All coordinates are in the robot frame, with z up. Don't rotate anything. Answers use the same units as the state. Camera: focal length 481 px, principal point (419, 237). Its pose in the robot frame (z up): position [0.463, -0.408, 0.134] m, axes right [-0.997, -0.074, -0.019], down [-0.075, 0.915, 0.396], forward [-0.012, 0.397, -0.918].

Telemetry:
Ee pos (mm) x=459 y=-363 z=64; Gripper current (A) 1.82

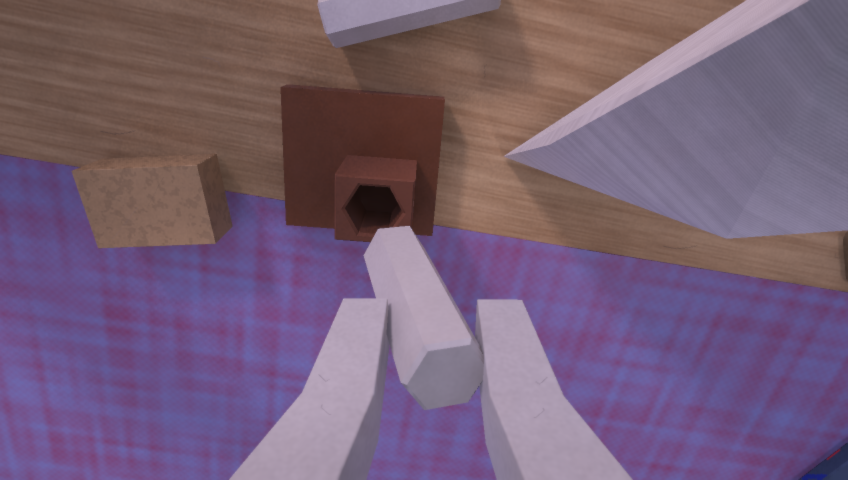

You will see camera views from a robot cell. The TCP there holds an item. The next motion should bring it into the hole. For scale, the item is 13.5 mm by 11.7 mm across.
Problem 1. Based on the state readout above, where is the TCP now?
x=459 y=-363 z=64
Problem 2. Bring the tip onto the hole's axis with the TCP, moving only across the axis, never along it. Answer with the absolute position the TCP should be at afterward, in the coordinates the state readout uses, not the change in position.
x=465 y=-367 z=64
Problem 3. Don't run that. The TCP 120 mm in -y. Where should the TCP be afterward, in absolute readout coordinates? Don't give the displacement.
x=459 y=-483 z=64
